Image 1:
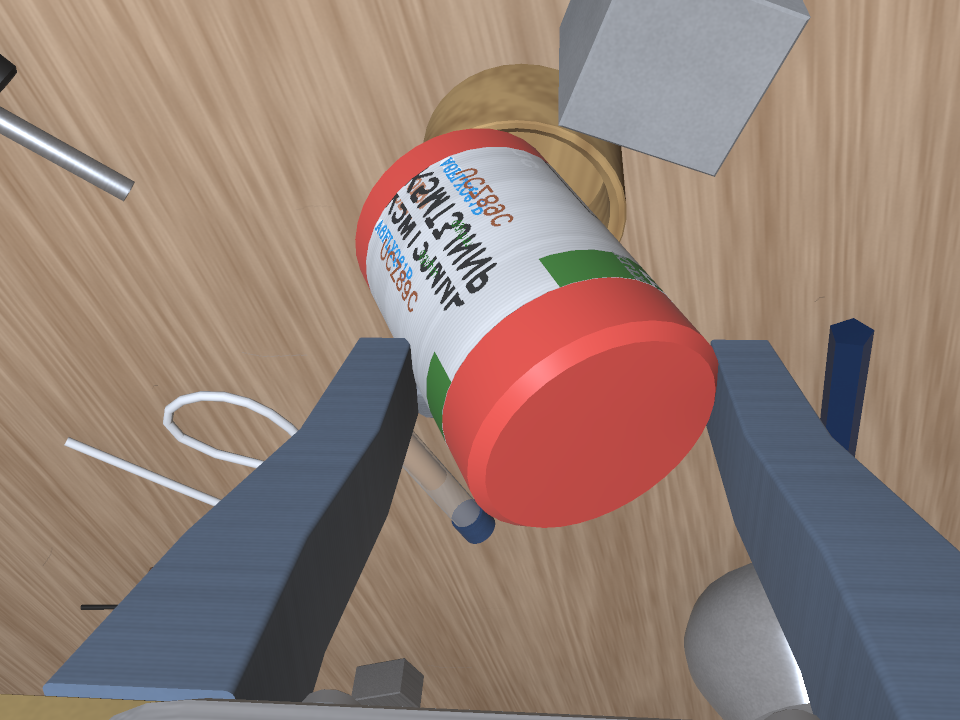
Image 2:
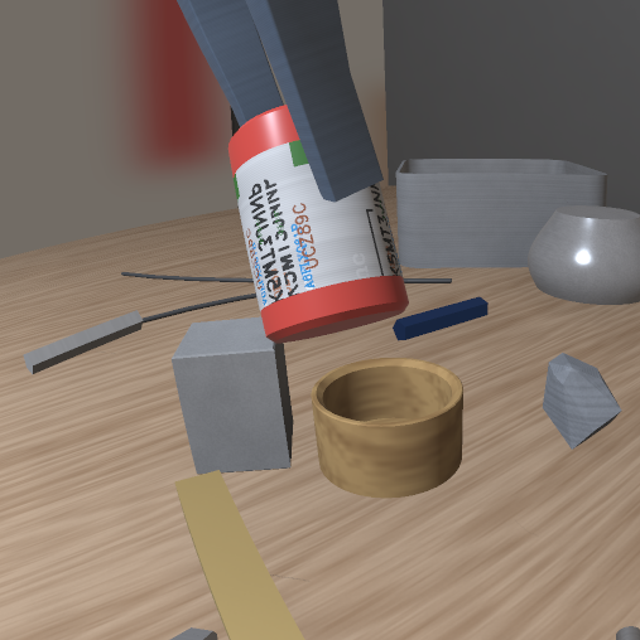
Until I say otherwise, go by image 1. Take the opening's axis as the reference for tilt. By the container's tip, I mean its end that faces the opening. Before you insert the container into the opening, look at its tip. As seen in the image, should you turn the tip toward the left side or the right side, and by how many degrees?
The right side, 26 degrees

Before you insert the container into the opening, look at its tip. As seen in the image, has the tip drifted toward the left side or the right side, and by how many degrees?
The left side, 26 degrees

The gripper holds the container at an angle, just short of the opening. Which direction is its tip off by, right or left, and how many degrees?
Left, 26 degrees

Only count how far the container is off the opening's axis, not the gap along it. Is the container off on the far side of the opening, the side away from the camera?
No

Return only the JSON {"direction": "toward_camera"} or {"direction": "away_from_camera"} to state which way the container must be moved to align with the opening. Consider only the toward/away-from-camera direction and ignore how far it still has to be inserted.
{"direction": "away_from_camera"}

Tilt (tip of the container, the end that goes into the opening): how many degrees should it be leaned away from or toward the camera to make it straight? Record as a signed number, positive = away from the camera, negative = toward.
-4°

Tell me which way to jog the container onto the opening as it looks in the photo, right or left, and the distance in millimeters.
Right, 13 millimeters

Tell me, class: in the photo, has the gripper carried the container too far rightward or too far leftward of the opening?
It has carried it too far leftward.

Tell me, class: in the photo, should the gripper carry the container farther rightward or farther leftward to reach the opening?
It should carry it farther rightward.
